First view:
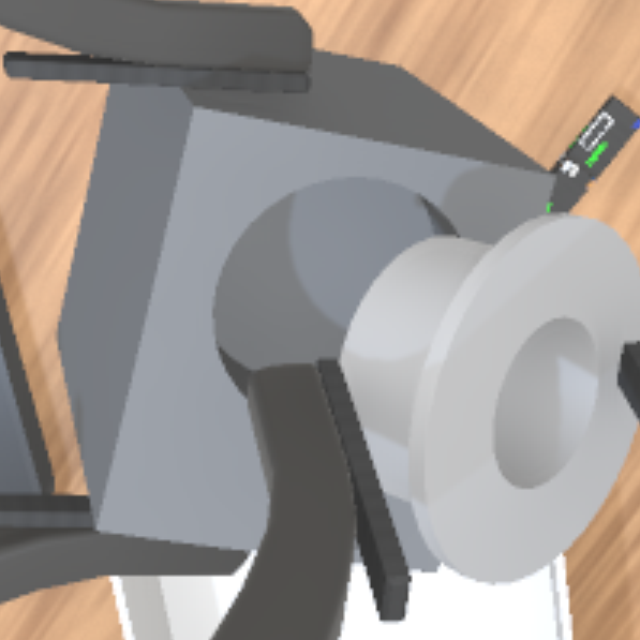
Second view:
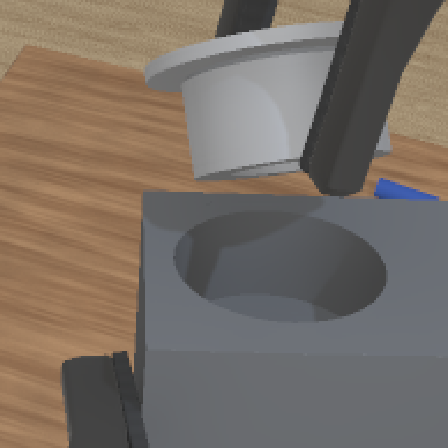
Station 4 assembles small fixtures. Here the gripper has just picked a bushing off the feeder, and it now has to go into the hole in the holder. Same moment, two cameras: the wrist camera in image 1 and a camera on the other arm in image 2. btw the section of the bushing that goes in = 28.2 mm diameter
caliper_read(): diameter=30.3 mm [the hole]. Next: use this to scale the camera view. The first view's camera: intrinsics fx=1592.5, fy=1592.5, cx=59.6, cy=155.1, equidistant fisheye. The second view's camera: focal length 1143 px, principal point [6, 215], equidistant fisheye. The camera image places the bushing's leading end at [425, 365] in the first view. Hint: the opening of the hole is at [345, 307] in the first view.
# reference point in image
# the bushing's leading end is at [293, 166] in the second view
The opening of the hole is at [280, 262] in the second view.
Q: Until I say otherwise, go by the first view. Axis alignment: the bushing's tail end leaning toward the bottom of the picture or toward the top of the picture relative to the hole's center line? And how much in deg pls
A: up, 3°

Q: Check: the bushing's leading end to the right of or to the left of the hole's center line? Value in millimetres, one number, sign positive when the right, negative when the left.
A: +6.0

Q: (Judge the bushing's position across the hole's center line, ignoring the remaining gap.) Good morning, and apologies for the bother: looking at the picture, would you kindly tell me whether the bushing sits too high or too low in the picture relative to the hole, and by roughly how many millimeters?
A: Too low, by 2.6 mm

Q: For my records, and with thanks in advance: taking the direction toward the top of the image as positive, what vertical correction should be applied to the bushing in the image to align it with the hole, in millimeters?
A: +2.6 mm

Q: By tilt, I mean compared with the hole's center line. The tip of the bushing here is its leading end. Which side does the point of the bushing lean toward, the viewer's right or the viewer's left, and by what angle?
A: The viewer's left, 32°

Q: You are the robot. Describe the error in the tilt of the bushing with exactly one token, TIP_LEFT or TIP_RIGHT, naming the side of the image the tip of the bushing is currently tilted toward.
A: TIP_LEFT
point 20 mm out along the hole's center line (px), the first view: [393, 374]
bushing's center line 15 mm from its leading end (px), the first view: [537, 400]
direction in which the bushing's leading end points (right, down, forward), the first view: [-0.60, -0.15, 0.79]
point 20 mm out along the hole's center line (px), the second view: [295, 131]
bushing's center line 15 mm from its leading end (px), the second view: [277, 61]
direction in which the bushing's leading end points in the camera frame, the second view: [0.12, 0.99, -0.06]
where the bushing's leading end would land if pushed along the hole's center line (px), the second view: [284, 239]
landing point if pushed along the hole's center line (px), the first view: [396, 327]

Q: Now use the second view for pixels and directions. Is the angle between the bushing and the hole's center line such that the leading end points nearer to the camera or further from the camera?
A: nearer
